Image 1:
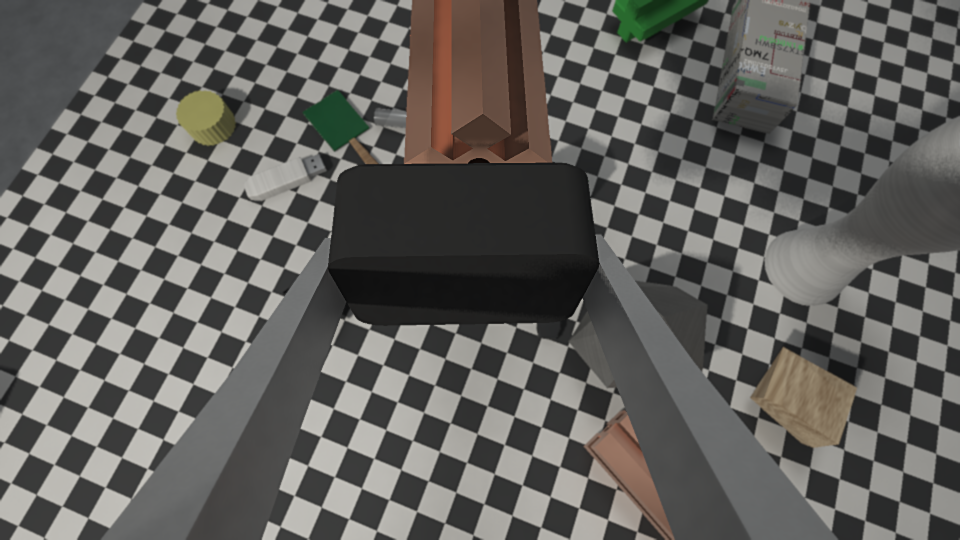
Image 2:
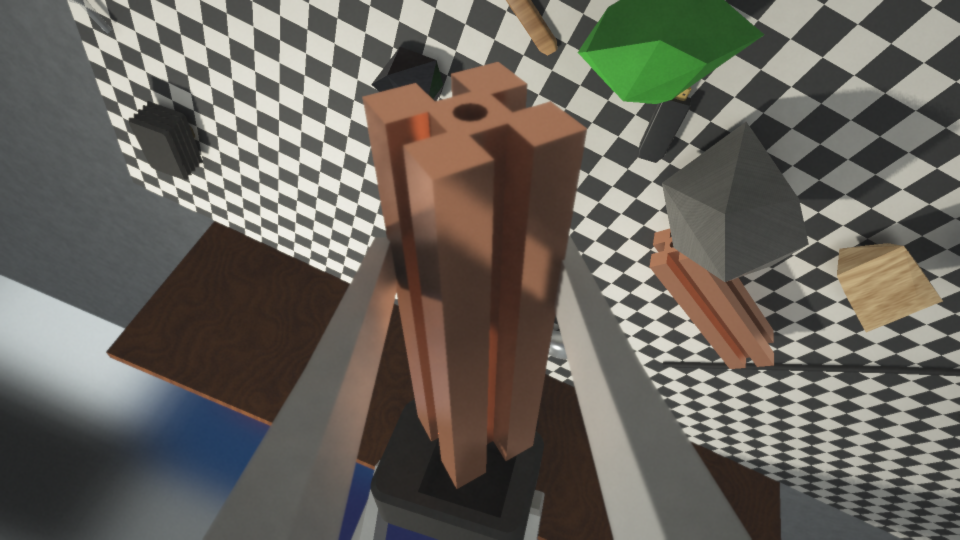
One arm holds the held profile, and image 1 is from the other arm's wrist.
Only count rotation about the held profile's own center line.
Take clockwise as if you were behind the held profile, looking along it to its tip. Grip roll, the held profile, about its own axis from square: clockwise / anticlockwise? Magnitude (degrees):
29 deg anticlockwise
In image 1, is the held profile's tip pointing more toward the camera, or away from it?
toward
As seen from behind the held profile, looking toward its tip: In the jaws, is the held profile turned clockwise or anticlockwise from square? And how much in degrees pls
29 deg anticlockwise
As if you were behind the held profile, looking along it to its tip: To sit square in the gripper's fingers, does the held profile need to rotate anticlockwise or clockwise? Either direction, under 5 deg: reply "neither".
clockwise
